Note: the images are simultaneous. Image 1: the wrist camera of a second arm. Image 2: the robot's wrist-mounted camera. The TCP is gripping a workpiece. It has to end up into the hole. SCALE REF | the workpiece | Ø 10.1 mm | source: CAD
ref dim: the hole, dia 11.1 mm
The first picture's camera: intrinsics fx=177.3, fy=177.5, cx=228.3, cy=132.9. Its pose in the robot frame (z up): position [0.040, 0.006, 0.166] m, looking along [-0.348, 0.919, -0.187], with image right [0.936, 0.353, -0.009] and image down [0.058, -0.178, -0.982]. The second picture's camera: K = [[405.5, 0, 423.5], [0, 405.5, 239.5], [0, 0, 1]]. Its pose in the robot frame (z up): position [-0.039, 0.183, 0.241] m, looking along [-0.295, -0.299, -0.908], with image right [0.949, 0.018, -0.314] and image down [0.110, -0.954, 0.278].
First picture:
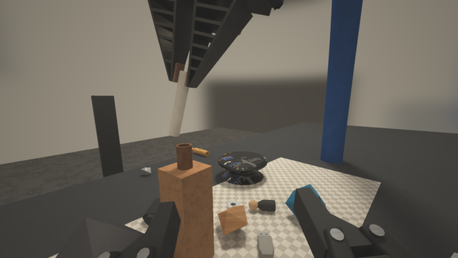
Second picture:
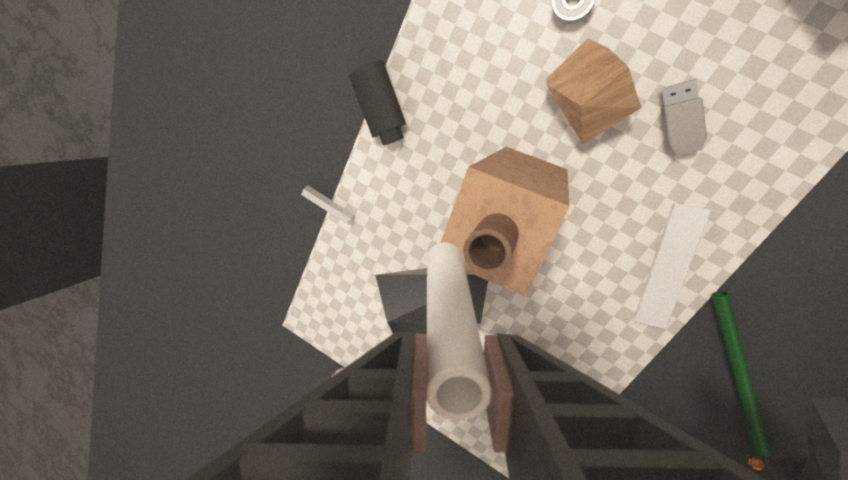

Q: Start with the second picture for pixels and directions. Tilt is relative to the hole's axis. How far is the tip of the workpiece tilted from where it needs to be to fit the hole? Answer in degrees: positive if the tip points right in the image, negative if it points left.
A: -18°

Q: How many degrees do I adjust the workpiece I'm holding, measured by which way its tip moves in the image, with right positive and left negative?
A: 18°

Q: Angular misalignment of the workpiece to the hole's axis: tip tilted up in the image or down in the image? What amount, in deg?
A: Up, 1°

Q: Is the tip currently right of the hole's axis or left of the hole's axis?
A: Left

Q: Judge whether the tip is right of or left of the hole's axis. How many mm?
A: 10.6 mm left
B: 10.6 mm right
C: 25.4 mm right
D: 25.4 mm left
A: A
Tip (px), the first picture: (173, 134)
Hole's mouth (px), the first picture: (183, 145)
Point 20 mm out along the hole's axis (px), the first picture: (182, 124)
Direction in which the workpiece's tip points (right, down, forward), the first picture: [-0.27, 0.91, 0.30]
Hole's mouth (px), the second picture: (486, 252)
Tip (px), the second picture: (444, 258)
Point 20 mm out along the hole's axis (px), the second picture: (473, 276)
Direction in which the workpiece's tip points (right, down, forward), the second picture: [0.01, -0.32, 0.95]
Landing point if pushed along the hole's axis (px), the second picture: (453, 249)
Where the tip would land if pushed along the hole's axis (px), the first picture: (174, 144)

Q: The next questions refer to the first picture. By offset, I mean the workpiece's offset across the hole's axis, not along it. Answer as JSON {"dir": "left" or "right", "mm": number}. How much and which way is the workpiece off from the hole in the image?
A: {"dir": "left", "mm": 8.5}

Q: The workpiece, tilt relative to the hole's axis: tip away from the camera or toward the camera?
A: Away
